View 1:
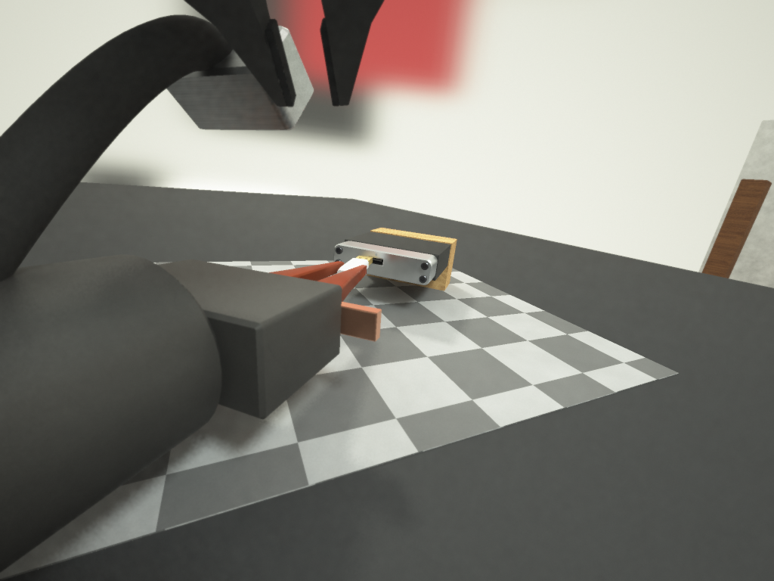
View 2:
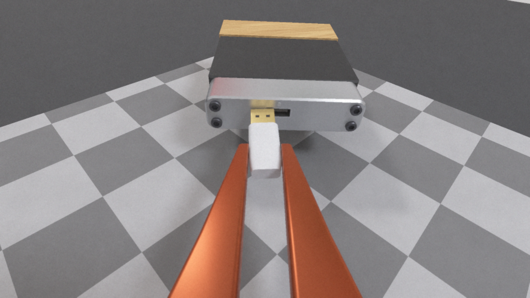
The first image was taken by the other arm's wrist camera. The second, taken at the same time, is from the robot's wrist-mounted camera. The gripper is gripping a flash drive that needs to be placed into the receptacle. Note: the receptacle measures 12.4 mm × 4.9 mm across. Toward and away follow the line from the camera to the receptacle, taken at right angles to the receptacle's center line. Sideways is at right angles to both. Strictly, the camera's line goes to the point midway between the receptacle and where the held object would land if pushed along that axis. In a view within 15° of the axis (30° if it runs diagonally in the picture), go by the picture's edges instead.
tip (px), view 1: [365, 258]
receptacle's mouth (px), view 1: [375, 261]
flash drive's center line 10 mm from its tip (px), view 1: [361, 262]
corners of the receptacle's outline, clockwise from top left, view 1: [368, 256], [383, 259], [382, 265], [368, 262]
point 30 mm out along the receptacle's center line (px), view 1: [360, 268]
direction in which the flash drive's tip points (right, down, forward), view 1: [0.31, -0.37, 0.88]
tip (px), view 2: [262, 112]
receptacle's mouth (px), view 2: [278, 112]
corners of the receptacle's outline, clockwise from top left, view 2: [266, 108], [290, 109], [289, 116], [266, 116]
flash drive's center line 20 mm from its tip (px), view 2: [263, 139]
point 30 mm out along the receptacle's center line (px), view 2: [281, 151]
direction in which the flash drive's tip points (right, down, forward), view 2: [-0.05, -0.74, 0.67]
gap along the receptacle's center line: 0.6 mm
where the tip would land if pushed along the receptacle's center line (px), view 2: [262, 111]
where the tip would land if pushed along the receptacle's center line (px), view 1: [366, 258]

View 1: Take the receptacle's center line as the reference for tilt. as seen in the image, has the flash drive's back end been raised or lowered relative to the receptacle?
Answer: it's been lowered.

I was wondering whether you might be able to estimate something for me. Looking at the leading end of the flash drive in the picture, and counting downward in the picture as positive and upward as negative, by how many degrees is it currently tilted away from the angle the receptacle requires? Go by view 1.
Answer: -6°

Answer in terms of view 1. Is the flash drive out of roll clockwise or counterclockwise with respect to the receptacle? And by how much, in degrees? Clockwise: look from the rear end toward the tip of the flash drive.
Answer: counterclockwise, 2°

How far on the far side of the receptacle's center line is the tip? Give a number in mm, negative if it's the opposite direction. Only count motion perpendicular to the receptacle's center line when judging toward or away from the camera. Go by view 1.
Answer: 6.8

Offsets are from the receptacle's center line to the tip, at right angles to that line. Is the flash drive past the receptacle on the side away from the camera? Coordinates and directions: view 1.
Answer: Yes
